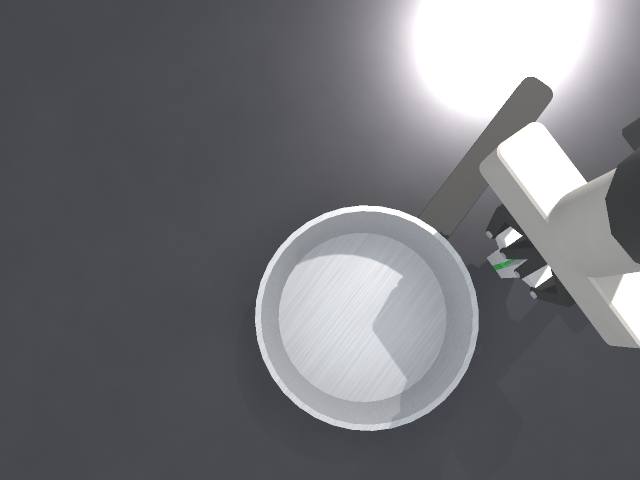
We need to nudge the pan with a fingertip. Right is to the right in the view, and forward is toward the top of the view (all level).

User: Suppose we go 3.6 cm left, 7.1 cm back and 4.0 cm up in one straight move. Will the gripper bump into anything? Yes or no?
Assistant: Yes
